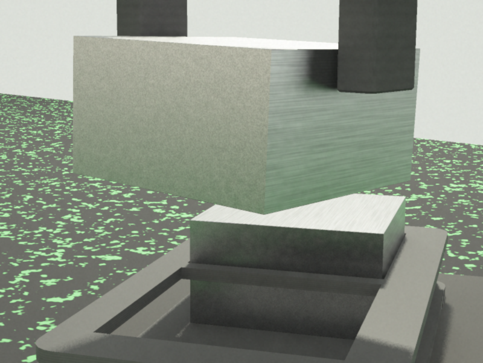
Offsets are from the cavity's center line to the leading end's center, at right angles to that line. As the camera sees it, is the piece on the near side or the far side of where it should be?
the near side

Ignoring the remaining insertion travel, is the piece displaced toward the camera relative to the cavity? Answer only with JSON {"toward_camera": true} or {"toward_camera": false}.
{"toward_camera": true}

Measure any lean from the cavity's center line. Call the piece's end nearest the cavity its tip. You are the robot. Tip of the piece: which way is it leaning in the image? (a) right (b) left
b

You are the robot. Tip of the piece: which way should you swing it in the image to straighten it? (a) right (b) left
a

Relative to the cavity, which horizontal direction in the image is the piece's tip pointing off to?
Left

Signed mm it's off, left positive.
2 mm

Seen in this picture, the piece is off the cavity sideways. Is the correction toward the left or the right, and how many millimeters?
Toward the right, 2 mm
